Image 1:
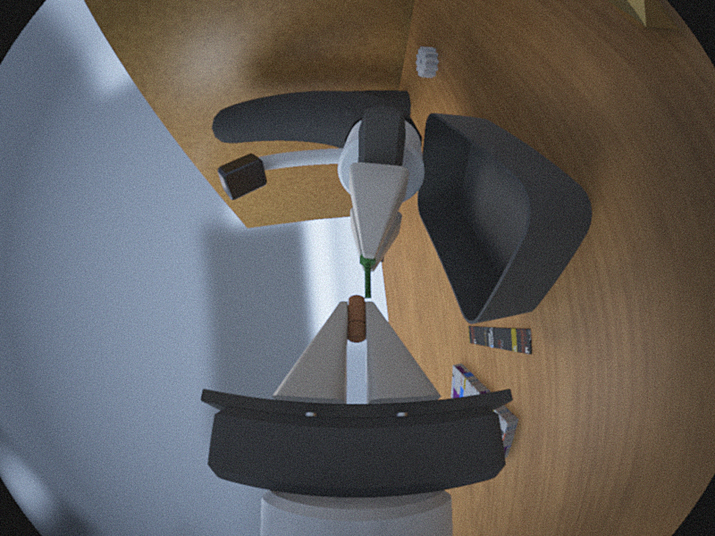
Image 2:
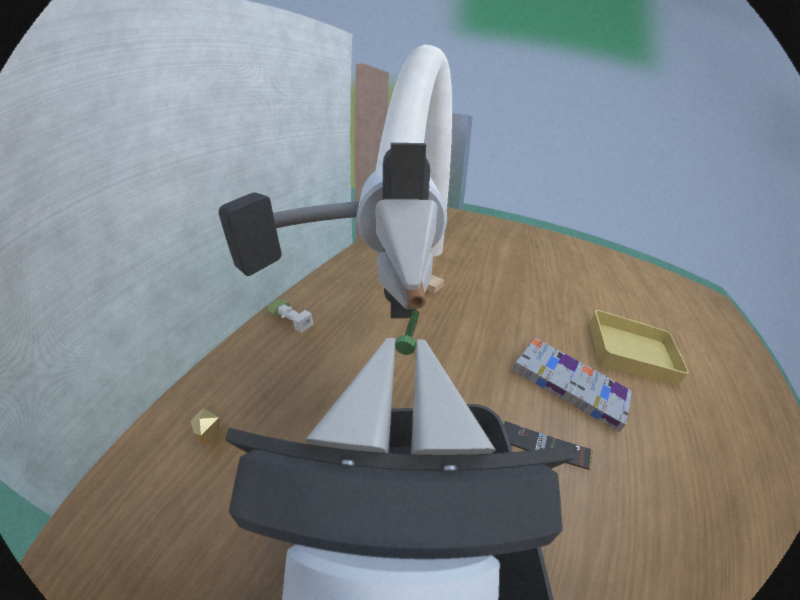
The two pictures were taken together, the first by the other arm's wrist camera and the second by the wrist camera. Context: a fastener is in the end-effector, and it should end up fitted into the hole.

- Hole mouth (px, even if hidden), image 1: (356, 299)
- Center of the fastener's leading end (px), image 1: (368, 297)
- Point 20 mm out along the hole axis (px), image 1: (356, 270)
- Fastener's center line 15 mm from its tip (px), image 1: (367, 272)
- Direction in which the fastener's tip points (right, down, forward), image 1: [0.00, 0.91, -0.41]
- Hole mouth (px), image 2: (416, 302)
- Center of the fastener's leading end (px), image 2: (415, 312)
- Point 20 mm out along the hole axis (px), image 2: (420, 331)
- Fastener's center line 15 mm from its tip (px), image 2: (409, 333)
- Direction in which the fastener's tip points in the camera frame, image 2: [0.25, -0.63, 0.74]
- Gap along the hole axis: 0.7 mm
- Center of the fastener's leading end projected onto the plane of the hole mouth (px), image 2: (415, 311)
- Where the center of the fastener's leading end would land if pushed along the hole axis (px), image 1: (368, 298)
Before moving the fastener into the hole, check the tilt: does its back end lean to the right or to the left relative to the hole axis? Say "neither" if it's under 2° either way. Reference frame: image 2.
Left
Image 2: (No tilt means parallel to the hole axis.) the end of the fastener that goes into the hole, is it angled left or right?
right
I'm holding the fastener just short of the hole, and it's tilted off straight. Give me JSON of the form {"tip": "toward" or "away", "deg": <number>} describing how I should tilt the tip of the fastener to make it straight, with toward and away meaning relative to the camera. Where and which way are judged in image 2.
{"tip": "toward", "deg": 3}
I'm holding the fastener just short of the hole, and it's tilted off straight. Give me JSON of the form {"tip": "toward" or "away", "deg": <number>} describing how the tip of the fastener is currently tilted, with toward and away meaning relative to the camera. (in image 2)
{"tip": "away", "deg": 3}
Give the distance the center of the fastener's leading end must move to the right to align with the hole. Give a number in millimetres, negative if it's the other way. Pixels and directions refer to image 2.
1.1
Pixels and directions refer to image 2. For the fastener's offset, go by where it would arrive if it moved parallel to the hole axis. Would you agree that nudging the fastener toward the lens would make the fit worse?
No
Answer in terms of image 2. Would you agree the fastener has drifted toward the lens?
No
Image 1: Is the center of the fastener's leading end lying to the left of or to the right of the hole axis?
Right
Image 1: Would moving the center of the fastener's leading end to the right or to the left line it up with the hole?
Left
